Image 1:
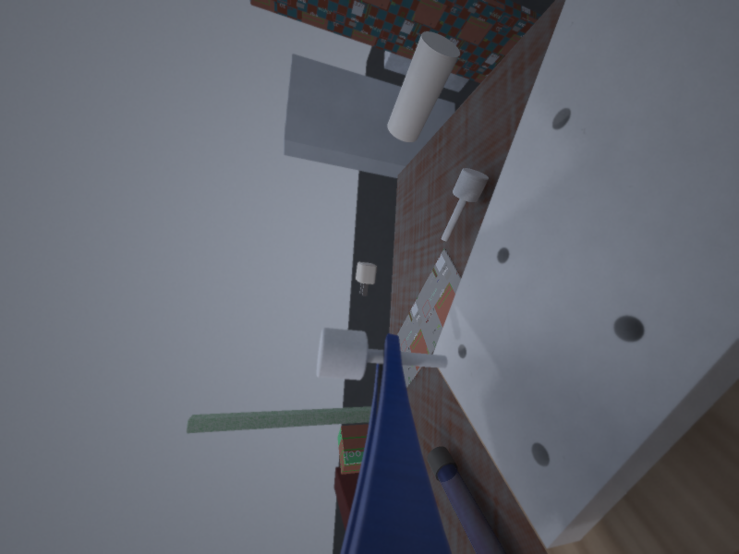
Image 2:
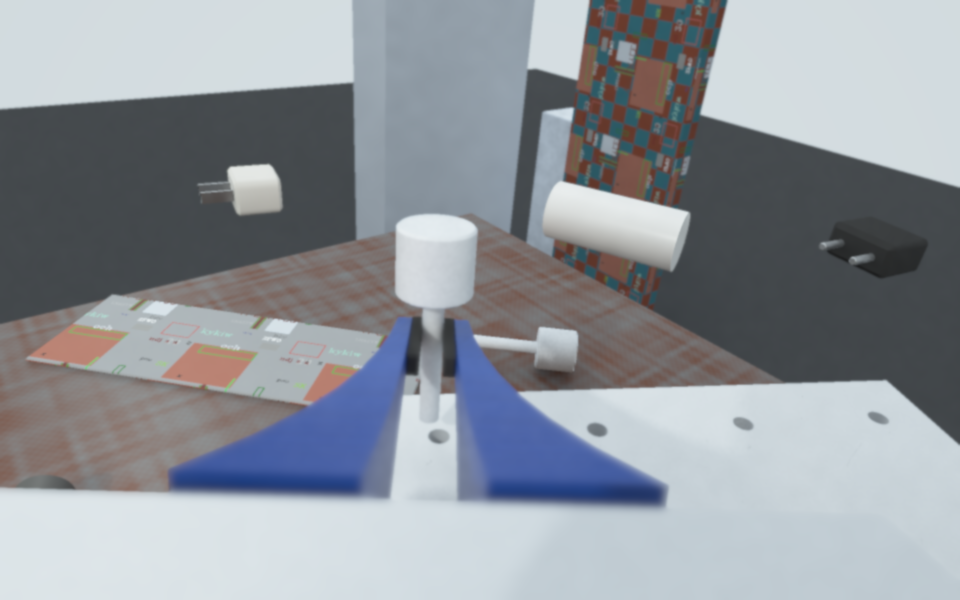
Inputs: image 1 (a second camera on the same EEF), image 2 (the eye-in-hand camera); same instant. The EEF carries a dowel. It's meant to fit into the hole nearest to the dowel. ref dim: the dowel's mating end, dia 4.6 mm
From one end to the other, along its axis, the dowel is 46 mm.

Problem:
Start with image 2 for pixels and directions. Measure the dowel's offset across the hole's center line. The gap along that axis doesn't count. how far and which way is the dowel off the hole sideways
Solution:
2.6 mm left

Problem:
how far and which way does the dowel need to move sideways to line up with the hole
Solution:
2.6 mm right

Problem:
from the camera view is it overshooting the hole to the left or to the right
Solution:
to the left

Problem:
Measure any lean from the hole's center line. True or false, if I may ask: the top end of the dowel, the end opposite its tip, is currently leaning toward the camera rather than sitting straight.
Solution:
False

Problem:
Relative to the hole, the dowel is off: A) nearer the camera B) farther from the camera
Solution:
A
